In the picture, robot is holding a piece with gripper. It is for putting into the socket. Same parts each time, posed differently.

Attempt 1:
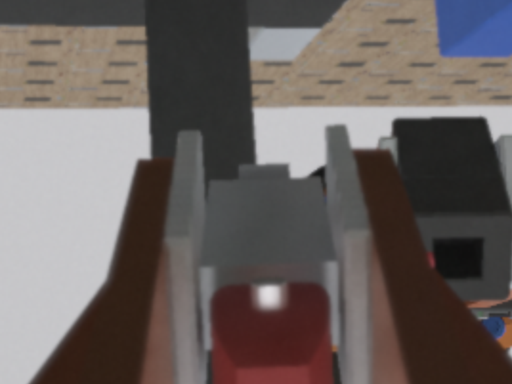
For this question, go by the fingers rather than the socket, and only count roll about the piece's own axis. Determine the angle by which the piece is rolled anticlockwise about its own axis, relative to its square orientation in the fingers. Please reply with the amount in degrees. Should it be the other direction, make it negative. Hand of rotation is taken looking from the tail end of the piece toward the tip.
0
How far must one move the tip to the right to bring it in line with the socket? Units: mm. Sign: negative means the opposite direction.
21.6
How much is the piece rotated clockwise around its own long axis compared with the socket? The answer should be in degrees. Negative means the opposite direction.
0
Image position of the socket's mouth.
[458, 259]
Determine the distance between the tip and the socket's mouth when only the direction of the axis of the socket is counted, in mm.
3.4 mm

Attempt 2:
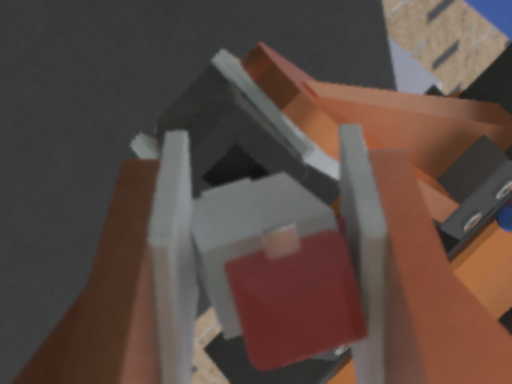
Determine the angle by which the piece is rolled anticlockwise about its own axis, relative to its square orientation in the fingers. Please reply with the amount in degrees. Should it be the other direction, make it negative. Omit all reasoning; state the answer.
13
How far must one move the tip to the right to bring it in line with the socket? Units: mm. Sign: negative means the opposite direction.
1.7
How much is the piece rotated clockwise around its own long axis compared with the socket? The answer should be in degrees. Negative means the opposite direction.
31
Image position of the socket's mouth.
[236, 176]
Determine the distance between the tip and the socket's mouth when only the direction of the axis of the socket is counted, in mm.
7.4 mm

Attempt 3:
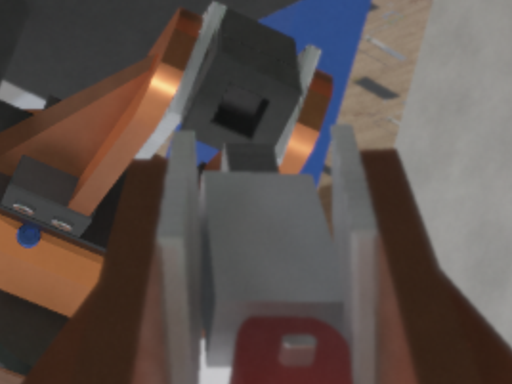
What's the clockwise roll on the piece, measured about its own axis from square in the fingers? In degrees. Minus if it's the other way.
10
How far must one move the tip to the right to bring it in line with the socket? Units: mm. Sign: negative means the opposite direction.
-0.6
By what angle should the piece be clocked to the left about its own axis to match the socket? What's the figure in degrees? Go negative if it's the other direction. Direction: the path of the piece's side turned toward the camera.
-19
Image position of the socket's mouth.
[241, 112]
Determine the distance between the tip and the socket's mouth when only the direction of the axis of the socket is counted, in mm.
27.1 mm
